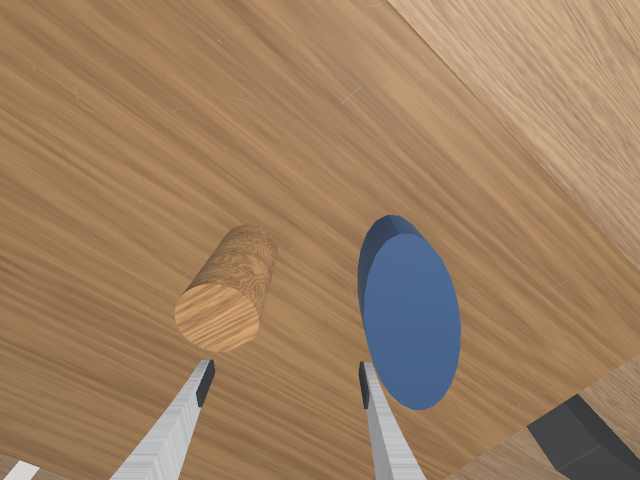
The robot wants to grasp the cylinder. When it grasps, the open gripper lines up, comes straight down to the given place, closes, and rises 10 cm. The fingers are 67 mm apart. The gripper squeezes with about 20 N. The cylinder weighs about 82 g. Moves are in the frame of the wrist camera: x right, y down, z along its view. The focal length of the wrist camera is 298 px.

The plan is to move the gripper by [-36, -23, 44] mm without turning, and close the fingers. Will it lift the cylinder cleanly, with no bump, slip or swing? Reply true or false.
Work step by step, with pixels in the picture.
Open fingertips: [182, 297] and [292, 299]
Their height above the table: 63 mm
Way in: clear.
The fingers overlap it by 24 mm from their tips.
Width at the pads: 44 mm
Once gripped, the pads press on it head-on.
Weight: about 82 g
Center of mass: [236, 278], 3 mm horizontally from the middle of where it's gripped
The pads can hold that.
Answer: true

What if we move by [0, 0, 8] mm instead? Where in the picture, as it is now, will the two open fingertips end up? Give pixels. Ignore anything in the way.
[220, 358] and [356, 360]

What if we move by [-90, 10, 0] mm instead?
[19, 387] and [166, 388]

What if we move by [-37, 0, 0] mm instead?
[133, 365] and [279, 367]

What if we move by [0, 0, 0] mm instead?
[214, 365] and [358, 367]
